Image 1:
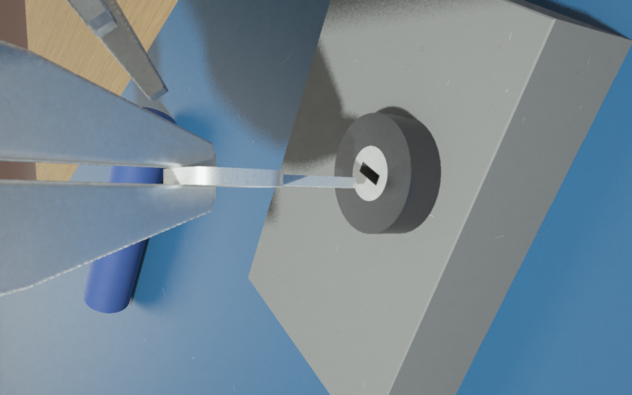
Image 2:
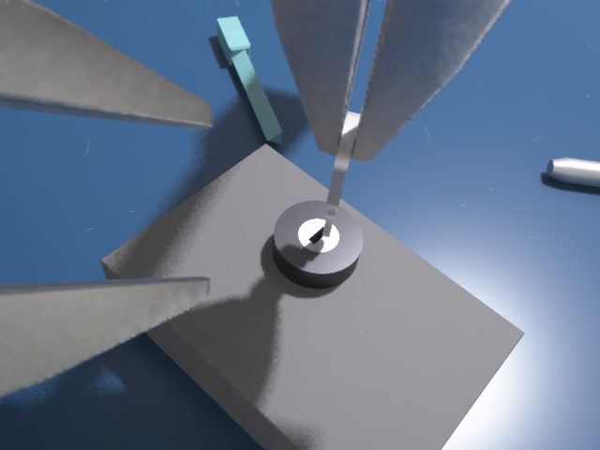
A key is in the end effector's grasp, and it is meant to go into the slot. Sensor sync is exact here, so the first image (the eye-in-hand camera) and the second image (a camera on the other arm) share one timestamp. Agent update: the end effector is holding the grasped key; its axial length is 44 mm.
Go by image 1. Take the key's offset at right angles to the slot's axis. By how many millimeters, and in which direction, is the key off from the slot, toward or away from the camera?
1 mm away from the camera
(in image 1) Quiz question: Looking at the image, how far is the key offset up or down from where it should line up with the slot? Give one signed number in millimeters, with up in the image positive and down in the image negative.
-2 mm
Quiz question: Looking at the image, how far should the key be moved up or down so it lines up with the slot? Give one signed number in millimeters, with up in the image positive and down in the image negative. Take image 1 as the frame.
+2 mm
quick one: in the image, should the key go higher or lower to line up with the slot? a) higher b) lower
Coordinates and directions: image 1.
a
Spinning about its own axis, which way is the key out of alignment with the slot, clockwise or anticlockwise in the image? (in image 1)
It's out anticlockwise.
